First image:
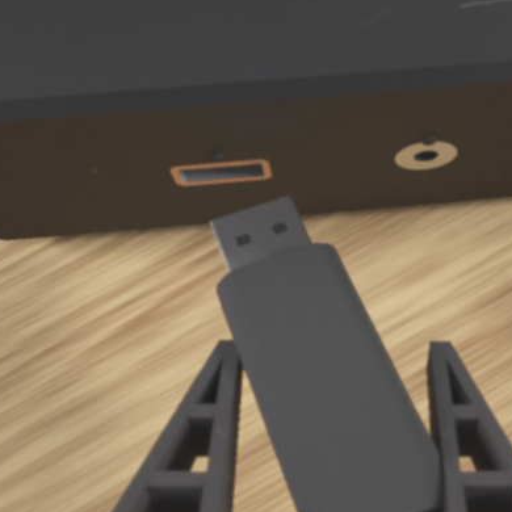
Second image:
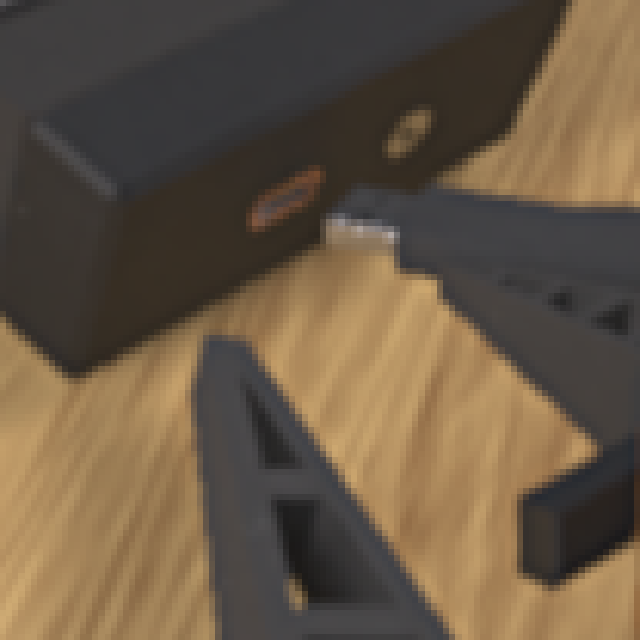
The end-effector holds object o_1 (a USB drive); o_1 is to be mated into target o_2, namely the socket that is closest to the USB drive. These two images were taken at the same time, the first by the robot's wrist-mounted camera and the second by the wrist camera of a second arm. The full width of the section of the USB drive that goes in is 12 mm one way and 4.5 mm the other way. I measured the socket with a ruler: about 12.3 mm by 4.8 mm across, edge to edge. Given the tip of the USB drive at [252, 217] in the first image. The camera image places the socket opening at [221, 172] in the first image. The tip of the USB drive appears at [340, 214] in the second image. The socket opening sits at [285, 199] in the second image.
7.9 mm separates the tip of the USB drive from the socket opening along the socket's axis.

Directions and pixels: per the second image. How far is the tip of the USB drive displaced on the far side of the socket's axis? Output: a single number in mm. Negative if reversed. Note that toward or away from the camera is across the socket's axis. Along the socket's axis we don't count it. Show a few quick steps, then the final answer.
The second image: tip at [340, 214], socket at [285, 199]
The first image: tip at [252, 217], socket at [221, 172]
Let g be the gap along the axis, d the offset away from the second image's camera, and s the offset downward in the second image
s ≈ -3.7 mm
In the second image it looks 8.2 mm out along the axis: 0.92 g + 0.38 d = 8.2
In the first image it looks 4.0 mm across the axis (right is positive): 0.79 d - 0.61 s = 4.0
Solving: g = 8.0 mm, d = 2.2 mm
So: +2.2

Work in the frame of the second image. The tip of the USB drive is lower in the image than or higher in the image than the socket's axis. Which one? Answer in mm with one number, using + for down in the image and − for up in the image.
-3.7

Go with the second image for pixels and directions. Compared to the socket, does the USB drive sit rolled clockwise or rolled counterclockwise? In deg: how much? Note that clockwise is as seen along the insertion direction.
clockwise, 1°
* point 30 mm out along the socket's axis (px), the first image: [233, 371]
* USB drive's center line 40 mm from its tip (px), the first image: [351, 445]
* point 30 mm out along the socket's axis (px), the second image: [427, 316]
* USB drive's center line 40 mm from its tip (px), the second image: [599, 260]
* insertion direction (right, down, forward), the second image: [-0.62, -0.61, 0.49]
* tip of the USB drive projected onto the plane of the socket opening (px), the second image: [304, 185]
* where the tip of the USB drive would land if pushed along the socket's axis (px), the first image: [249, 167]

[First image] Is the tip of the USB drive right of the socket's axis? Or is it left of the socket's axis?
right

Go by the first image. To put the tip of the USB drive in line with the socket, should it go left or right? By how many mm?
left, 4.0 mm

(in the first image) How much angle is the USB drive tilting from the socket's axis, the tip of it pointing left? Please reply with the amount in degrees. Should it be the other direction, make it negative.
+14
